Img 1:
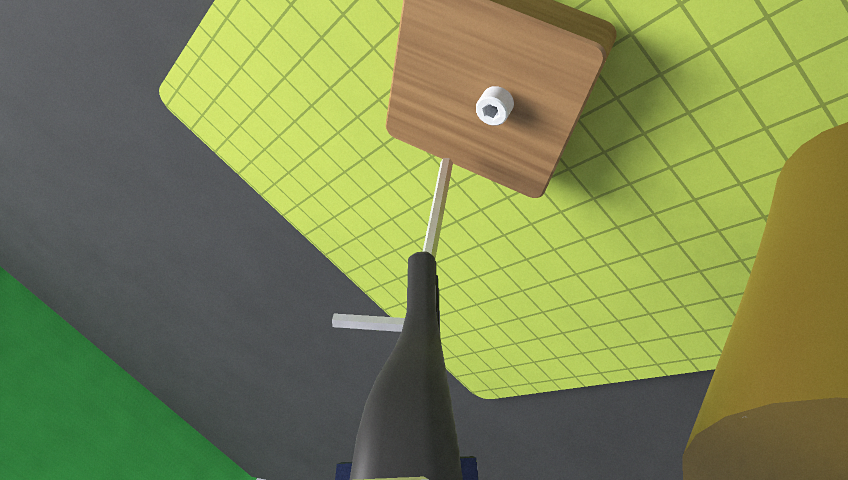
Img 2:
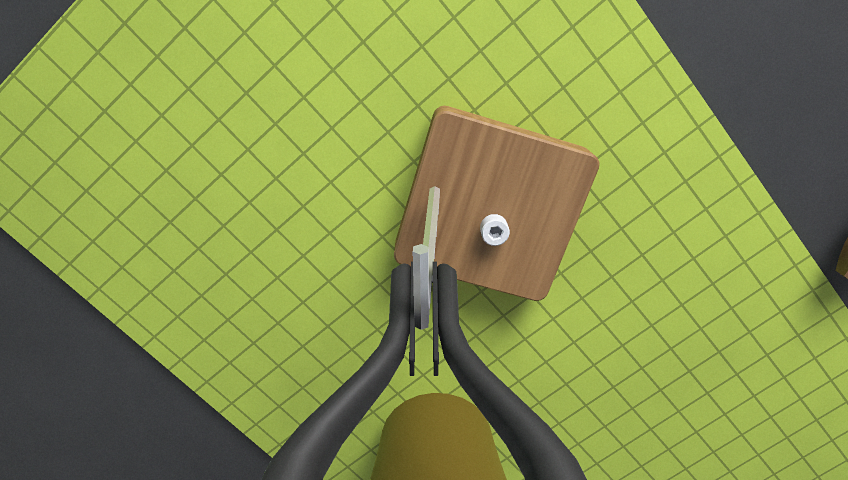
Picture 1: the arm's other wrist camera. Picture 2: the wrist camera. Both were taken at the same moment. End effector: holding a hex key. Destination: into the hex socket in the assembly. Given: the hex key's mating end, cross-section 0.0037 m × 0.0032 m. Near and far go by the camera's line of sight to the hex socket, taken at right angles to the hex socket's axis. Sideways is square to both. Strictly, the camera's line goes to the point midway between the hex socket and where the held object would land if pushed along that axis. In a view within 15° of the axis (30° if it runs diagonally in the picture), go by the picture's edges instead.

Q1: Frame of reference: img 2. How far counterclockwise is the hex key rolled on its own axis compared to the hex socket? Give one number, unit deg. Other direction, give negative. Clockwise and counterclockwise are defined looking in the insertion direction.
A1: +16
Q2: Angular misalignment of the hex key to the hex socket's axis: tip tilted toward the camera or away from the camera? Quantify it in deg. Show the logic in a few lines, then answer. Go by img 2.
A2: Tip at (434, 190)
50 mm back along its center line: (423, 299)
If it were straight, that would be at (438, 251)
The difference has a component of 46.8 px away from the camera
At about 3.93 px/mm, that's 46.8 / 3.93 = 11.9 mm
Its tail end leans asin(11.9 / 50) = 14° that way, so its tip points toward the camera
So: Toward, 14 degrees
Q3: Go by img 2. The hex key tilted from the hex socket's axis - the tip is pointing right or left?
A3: Right
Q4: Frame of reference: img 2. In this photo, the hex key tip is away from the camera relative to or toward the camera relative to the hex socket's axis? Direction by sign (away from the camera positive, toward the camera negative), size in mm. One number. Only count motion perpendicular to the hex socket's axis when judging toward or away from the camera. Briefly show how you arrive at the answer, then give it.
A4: Img 2: tip at (434, 190), hex socket at (495, 233)
Img 1: tip at (447, 161), hex socket at (491, 112)
Let g be the gap along the axis, d the offset away from img 2's camera, and s the offset to the right in img 2
s ≈ -15.7 mm
In img 2 it looks -17.9 mm out along the axis: 0.36 g + 0.93 d + 0.11 s = -17.9
In img 1 it looks 18.6 mm out along the axis: 0.63 g - 0.51 d - 0.59 s = 18.6
Solving: g = 0.6 mm, d = -17.6 mm
So: -17.6
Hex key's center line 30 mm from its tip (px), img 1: (432, 239)
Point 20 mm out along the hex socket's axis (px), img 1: (462, 157)
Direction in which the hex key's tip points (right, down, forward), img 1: [0.15, -0.76, 0.63]
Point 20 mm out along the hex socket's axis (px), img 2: (503, 257)
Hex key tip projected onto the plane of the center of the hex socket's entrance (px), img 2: (434, 190)
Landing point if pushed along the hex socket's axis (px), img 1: (447, 160)
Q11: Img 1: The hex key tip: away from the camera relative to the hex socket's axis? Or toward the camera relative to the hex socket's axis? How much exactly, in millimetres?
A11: Away, 23.5 mm
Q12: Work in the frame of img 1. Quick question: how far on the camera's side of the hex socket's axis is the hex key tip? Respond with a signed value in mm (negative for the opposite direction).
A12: -23.5
